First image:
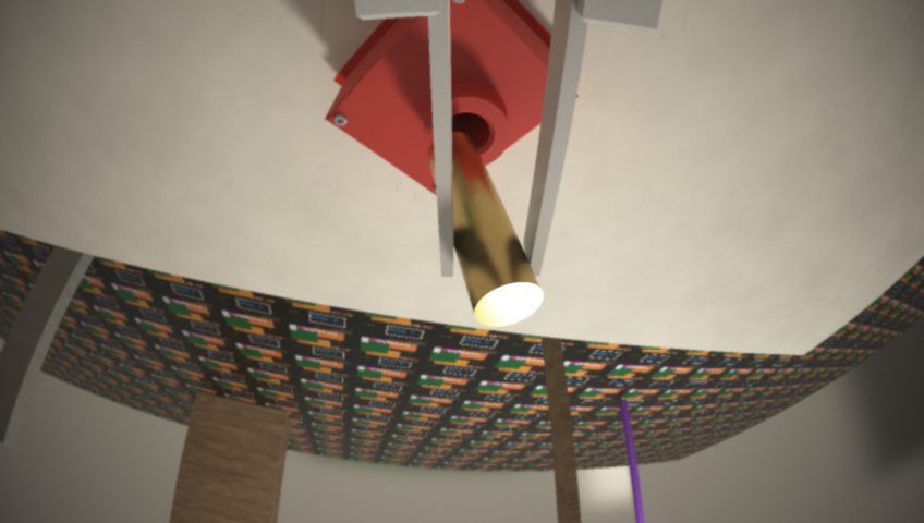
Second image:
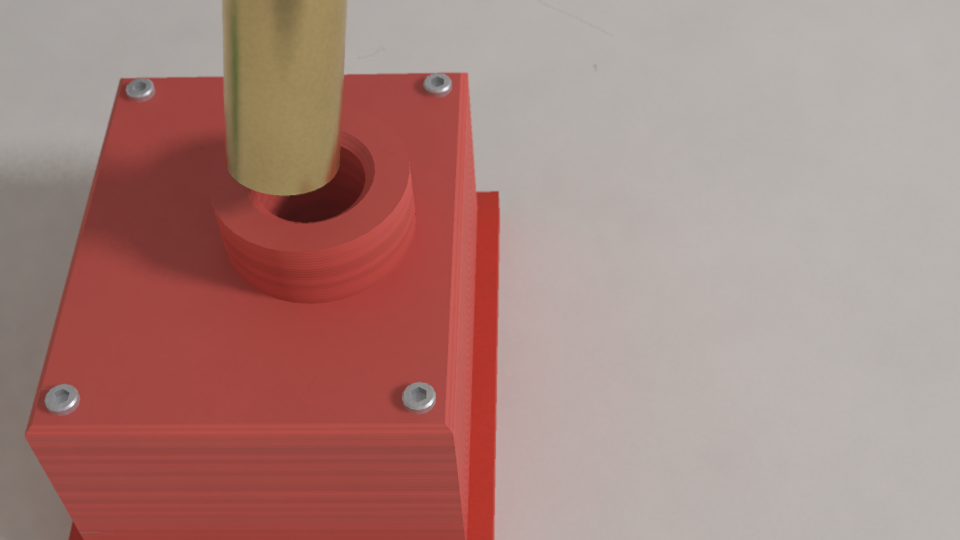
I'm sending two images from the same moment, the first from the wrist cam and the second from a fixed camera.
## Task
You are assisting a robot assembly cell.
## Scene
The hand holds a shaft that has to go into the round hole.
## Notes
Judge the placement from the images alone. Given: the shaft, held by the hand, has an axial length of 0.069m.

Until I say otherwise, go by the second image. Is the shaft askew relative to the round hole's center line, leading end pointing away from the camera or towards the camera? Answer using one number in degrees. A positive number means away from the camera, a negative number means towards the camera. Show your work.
Leading end at [282, 159]
20 mm back along its center line: [284, 53]
If it were straight, that would be at [261, 66]
The difference has a component of 11.8 px away from the camera
At about 4.55 px/mm, that's 11.8 / 4.55 = 2.6 mm
Its back end leans asin(2.6 / 20) = 7° that way, so its leading end points towards the camera
Answer: -7
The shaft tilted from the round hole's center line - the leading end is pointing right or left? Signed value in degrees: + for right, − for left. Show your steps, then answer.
Leading end at [282, 159]
20 mm back along its center line: [284, 53]
If it were straight, that would be at [261, 66]
The difference has a component of 25.2 px right
At about 6.79 px/mm, that's 25.2 / 6.79 = 3.7 mm
Its back end leans asin(3.7 / 20) = 11° that way, so its leading end points left
Answer: -11
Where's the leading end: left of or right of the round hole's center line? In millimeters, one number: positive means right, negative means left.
-3.7
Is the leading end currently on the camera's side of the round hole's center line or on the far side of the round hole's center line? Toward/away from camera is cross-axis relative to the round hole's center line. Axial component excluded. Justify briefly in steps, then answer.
The second image: leading end at [282, 159], round hole at [309, 174]
The first image: leading end at [451, 152], round hole at [466, 135]
Let g be the gap along the axis, d the offset away from the second image's camera, and s the offset to the right in the second image
s ≈ -3.7 mm
In the second image it looks 3.1 mm out along the axis: 0.69 g + 0.72 d + 0.01 s = 3.1
In the first image it looks 6.4 mm out along the axis: 0.54 g - 0.72 d + 0.43 s = 6.4
Solving: g = 9.0 mm, d = -4.3 mm
Answer: Camera's side
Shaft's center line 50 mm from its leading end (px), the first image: [489, 251]
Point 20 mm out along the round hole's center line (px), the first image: [466, 166]
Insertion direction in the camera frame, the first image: [0.00, -0.77, 0.64]
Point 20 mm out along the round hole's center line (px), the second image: [291, 86]
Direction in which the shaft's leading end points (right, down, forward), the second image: [-0.11, 0.74, 0.66]
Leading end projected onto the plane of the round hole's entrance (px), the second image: [291, 197]
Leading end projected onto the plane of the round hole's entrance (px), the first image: [452, 139]
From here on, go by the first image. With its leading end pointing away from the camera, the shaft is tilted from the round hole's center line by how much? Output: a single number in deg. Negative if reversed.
+1
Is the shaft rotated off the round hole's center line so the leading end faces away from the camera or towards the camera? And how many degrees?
Away, 1°
